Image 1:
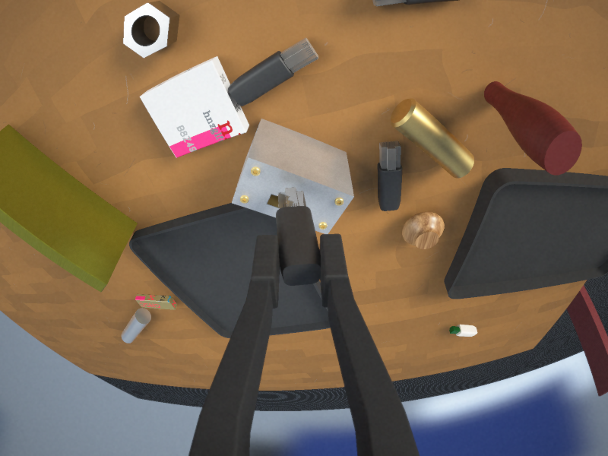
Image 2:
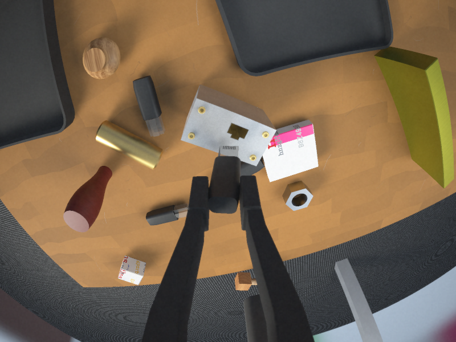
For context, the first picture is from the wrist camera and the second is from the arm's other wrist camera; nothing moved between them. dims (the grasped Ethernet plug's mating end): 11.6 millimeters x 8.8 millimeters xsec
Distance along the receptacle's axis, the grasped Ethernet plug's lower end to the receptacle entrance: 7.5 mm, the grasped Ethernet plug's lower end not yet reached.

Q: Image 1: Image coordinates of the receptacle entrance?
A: (280, 202)
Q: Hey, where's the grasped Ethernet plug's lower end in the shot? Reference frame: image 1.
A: (290, 197)
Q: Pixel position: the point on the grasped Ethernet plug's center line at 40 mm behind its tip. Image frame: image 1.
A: (299, 260)
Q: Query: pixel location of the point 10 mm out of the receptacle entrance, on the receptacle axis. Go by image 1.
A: (278, 216)
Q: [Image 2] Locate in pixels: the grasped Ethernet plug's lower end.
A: (229, 150)
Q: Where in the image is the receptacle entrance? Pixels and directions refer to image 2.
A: (238, 131)
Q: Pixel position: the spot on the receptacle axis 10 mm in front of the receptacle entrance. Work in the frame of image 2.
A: (239, 137)
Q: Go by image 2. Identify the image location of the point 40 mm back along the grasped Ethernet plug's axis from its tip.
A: (224, 194)
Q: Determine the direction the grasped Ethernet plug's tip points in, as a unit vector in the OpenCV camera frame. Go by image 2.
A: [0.07, -0.60, 0.80]
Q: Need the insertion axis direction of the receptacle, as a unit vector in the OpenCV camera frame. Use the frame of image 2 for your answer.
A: [-0.07, -0.54, 0.84]
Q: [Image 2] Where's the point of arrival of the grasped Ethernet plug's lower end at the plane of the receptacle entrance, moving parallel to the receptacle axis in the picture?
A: (228, 145)
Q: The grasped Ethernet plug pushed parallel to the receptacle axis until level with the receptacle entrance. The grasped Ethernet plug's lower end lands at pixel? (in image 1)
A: (291, 187)
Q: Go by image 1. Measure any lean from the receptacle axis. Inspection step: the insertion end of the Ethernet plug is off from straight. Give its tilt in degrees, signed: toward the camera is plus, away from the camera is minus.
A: -5°
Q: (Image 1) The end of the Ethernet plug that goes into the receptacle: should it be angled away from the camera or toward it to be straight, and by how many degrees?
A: Toward the camera, 5°
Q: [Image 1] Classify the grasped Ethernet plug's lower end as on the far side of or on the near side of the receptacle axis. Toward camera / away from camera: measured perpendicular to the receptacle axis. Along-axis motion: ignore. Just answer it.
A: Near side
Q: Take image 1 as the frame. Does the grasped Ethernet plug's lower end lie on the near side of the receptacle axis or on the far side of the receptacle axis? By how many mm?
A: Near side, 10.2 mm
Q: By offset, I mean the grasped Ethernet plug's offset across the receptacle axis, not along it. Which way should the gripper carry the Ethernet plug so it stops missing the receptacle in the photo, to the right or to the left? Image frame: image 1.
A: It should carry it to the left.
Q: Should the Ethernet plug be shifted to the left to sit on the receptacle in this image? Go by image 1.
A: Yes
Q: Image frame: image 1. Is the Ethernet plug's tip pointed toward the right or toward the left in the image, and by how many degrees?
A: Toward the left, 7°
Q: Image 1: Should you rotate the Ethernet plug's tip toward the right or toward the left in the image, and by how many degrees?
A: Toward the right, 7°
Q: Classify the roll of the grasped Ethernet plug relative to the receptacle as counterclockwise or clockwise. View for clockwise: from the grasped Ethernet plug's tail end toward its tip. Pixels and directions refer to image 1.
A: Counterclockwise
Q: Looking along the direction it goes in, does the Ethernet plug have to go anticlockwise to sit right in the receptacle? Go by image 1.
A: No
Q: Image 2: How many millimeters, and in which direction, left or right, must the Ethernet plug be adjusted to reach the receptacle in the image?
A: 7.7 mm, right
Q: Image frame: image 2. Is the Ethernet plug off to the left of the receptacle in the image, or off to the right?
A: It's off to the left.
